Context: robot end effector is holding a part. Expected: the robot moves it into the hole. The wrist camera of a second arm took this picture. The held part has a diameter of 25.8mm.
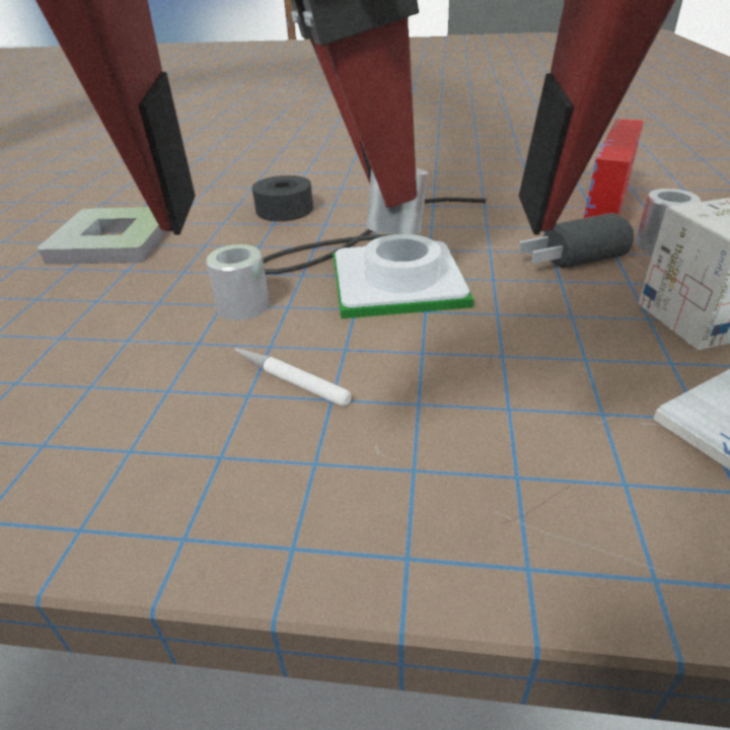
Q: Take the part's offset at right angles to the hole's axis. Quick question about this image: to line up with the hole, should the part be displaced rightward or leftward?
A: It should be displaced rightward.
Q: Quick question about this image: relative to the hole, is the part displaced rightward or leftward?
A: It's displaced leftward.
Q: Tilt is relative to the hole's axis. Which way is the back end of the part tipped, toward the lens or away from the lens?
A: Away from the lens
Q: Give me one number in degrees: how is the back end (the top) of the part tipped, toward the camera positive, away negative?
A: -13°
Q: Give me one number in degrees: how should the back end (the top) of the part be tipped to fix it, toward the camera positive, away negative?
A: +13°
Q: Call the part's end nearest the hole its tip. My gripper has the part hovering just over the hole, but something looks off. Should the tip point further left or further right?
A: Further right.
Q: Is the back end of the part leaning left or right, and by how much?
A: Right, 6°
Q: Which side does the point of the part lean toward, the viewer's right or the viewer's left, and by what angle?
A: The viewer's left, 6°
